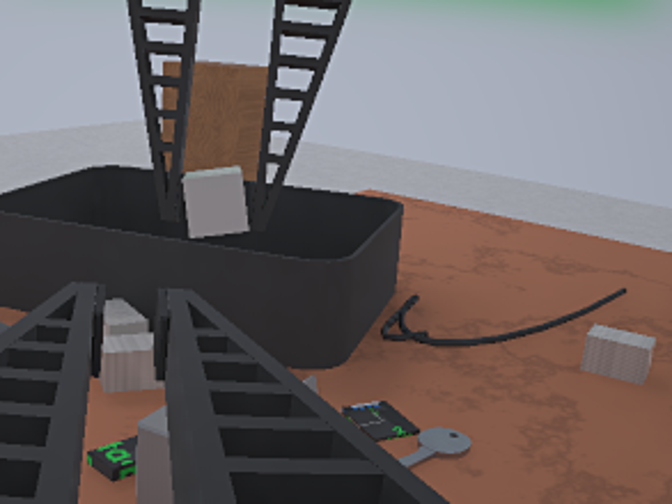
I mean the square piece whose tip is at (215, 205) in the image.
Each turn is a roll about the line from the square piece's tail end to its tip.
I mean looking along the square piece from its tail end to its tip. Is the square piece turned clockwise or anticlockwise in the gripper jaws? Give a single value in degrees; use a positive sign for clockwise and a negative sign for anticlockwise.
13.2
